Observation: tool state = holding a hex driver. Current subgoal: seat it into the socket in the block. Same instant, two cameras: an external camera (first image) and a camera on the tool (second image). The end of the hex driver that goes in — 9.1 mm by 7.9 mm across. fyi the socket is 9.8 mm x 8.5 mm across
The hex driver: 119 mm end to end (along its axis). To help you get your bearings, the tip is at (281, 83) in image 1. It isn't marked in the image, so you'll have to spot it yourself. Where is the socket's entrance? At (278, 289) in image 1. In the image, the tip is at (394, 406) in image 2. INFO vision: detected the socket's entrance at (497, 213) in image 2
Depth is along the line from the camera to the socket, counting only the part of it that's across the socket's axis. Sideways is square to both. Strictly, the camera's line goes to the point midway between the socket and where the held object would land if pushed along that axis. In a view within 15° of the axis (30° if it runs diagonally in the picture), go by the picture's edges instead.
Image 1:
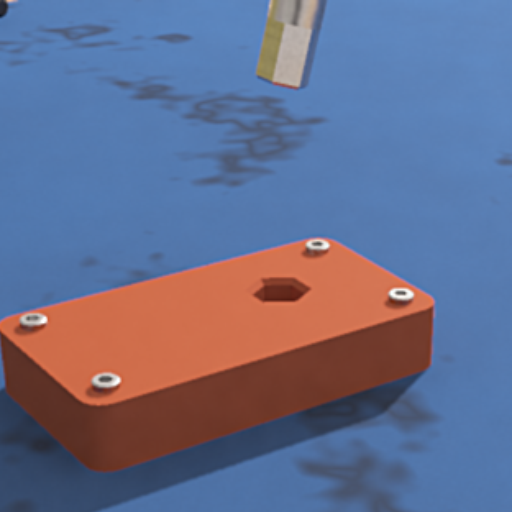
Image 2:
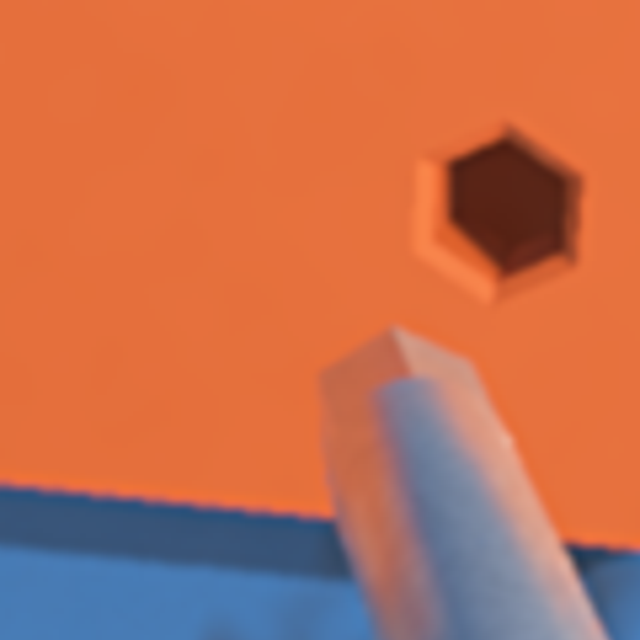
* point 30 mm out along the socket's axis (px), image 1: (276, 128)
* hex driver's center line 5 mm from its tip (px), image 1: (287, 53)
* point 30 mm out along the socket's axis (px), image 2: (422, 333)
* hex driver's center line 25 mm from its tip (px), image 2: (458, 567)
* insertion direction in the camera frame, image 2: [0.01, -0.27, 0.96]
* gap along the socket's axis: 3.8 cm
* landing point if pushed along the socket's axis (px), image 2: (496, 240)
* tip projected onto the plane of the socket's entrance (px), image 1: (283, 292)
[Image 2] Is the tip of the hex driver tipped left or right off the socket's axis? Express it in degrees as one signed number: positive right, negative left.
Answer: -14
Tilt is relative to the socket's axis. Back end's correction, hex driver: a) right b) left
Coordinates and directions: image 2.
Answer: b
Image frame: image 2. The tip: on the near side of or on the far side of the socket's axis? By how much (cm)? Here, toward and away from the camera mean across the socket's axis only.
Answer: far side, 0.2 cm
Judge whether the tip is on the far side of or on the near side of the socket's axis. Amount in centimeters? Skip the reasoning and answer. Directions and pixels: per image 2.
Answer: far side, 0.2 cm
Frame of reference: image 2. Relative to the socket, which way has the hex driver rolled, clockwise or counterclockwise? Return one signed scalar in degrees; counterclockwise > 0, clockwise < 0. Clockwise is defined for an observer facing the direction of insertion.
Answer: +6
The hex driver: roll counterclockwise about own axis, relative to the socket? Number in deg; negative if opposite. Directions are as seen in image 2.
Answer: +6
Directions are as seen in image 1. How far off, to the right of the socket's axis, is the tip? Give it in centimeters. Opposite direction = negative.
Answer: +0.1
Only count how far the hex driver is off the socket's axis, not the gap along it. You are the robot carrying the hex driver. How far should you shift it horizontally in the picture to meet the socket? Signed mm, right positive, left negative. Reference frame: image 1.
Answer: -1 mm
